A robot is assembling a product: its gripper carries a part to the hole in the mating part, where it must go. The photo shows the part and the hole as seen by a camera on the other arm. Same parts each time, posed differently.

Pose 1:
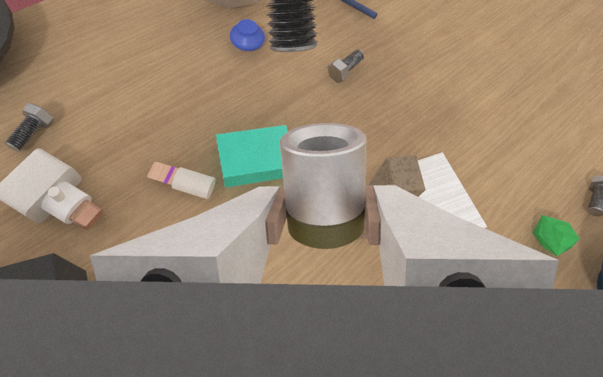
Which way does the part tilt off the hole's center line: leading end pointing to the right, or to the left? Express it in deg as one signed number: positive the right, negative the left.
0.0

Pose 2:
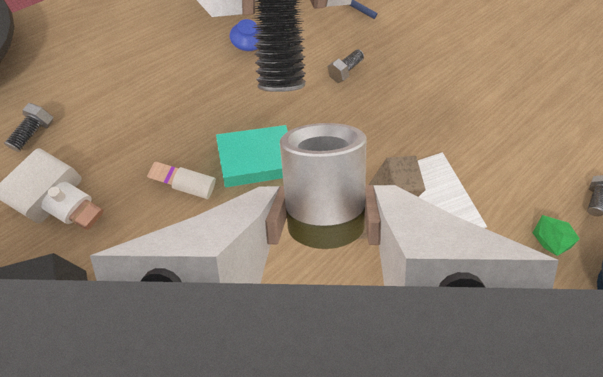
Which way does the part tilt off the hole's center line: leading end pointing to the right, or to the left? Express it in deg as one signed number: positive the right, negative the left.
-1.8

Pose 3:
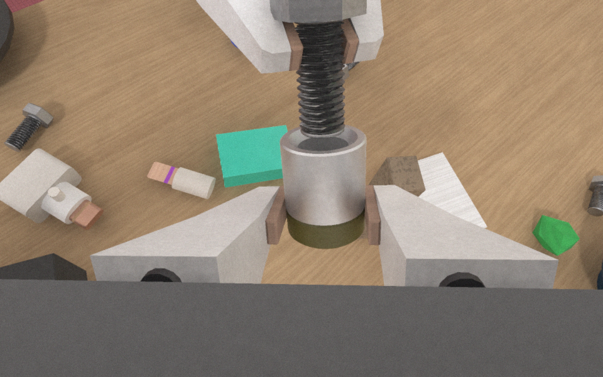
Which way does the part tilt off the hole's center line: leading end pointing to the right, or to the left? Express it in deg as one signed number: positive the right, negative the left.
0.0

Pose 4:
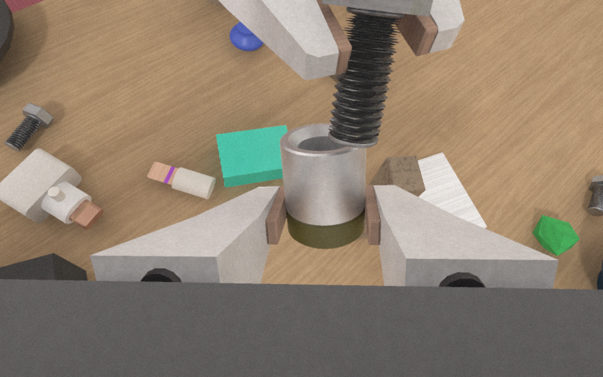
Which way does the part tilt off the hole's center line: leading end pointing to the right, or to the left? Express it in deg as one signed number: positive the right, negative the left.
-9.6

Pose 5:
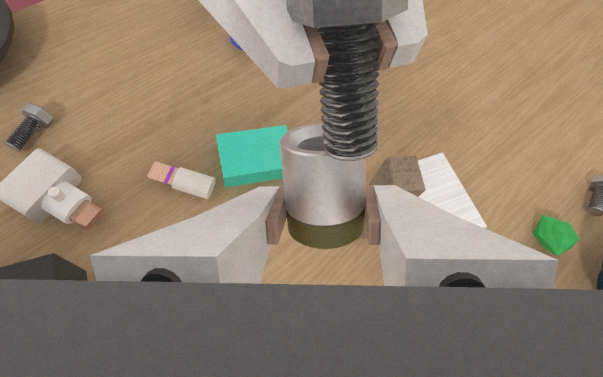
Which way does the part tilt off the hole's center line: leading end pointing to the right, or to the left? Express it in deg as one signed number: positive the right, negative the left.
1.6

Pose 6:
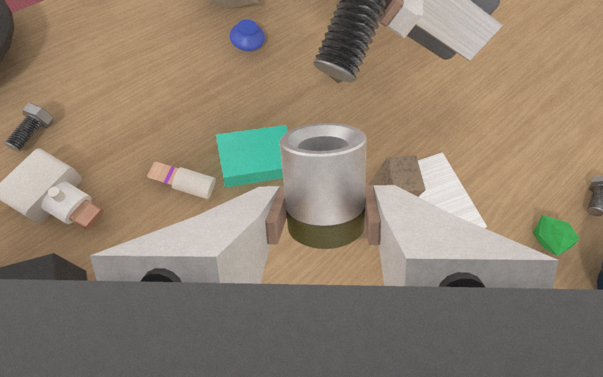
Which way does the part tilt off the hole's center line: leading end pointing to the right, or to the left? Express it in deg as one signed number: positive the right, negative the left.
-25.2

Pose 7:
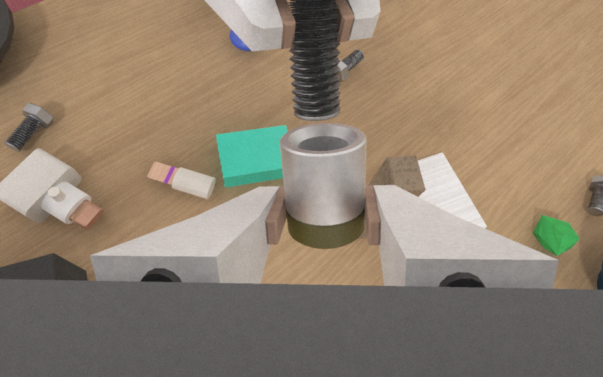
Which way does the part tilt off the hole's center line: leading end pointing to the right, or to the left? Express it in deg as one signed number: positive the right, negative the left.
-0.4

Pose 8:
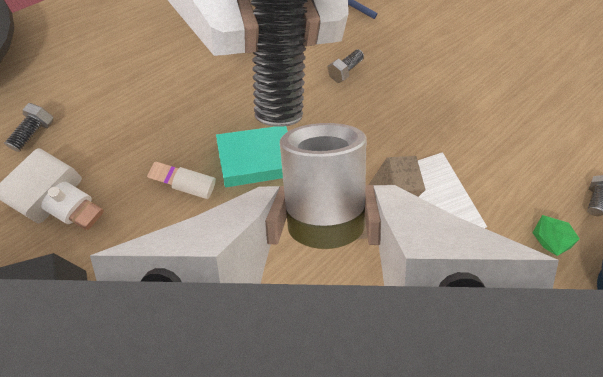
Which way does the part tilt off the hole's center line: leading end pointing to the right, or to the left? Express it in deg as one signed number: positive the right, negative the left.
-5.7
